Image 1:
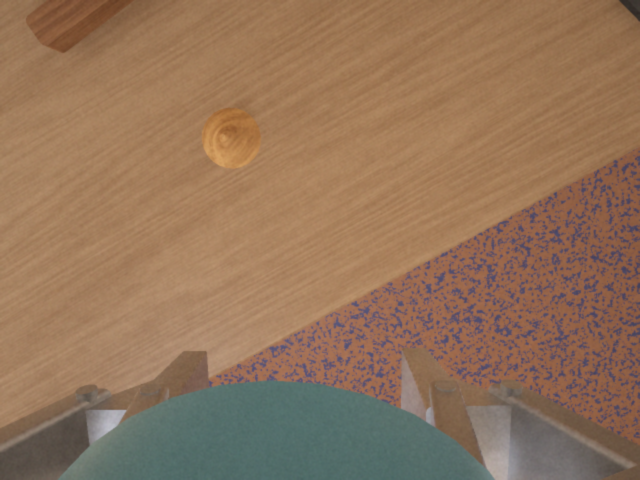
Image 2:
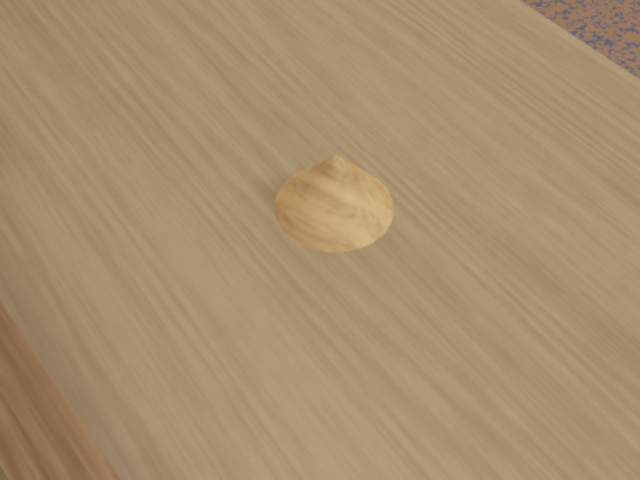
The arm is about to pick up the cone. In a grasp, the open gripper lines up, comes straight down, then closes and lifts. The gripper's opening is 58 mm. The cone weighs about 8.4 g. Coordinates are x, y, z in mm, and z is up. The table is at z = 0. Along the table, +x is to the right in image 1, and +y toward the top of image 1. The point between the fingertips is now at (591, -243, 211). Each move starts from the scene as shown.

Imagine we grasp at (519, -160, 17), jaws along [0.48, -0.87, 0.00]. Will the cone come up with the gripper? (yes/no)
no

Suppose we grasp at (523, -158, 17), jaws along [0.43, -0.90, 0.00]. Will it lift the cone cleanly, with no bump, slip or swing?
No

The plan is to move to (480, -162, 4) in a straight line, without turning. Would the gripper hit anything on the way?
Yes.
